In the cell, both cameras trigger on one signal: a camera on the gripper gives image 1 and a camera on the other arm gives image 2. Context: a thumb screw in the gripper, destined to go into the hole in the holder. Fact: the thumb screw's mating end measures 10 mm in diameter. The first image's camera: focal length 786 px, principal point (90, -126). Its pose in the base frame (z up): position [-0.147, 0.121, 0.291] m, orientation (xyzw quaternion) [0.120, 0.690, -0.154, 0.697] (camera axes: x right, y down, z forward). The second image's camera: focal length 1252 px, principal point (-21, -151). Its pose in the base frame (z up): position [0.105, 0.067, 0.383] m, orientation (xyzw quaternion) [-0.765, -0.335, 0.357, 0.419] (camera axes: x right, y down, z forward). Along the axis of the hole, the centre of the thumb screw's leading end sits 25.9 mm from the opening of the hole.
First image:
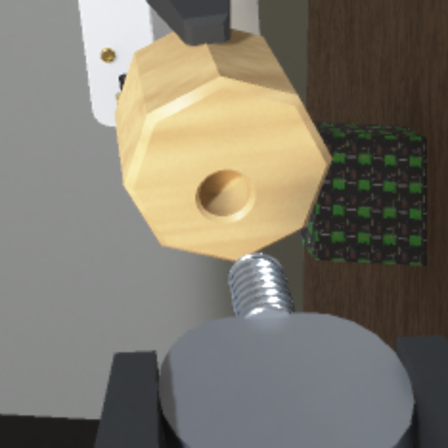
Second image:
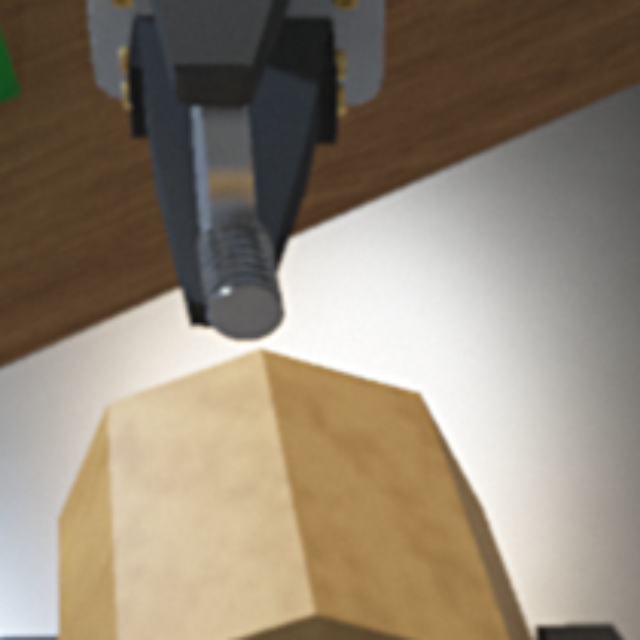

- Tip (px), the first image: (256, 275)
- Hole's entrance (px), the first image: (225, 196)
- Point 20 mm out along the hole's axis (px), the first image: (248, 265)
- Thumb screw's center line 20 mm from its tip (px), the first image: (277, 373)
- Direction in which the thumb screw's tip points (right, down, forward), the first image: [0.05, -0.24, 0.97]
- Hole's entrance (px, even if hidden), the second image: (308, 489)
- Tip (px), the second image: (247, 316)
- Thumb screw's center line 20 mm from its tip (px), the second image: (227, 204)
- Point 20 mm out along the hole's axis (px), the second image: (277, 349)
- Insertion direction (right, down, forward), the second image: [-0.06, 0.36, -0.93]
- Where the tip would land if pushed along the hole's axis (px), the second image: (281, 491)
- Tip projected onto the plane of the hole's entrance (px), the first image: (225, 184)
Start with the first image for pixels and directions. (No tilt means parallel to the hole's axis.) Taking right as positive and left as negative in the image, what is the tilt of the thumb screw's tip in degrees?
5.1°
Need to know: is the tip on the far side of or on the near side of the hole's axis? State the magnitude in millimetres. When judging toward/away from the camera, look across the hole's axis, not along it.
2.7 mm to the near side
